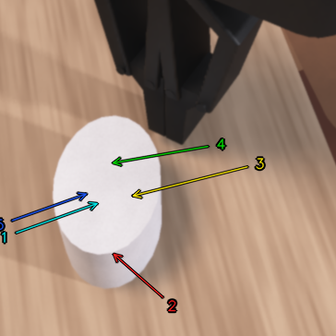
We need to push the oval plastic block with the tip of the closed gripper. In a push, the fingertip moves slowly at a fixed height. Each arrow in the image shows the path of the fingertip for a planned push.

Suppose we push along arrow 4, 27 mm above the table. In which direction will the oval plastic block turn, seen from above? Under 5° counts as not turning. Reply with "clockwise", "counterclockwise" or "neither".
counterclockwise
